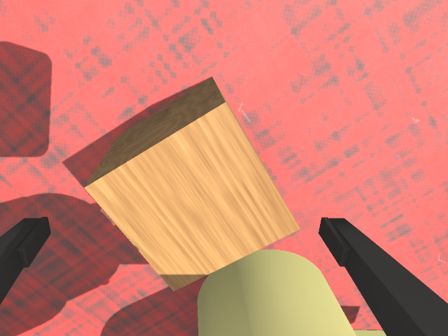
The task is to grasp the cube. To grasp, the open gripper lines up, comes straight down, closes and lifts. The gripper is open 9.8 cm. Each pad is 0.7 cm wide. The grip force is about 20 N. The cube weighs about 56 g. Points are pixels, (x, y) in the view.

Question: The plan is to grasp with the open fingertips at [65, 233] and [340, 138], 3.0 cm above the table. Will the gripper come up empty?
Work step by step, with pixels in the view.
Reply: Way in: clear.
The fingers overlap it by 1.5 cm from their tips.
Width at the pads: 4.6 cm
Once gripped, the pads press on it about 10° from head-on.
Weight: about 56 g
Center of mass: [194, 175], 0.1 cm horizontally from the middle of where it's gripped
The pads can hold that.
Answer: No
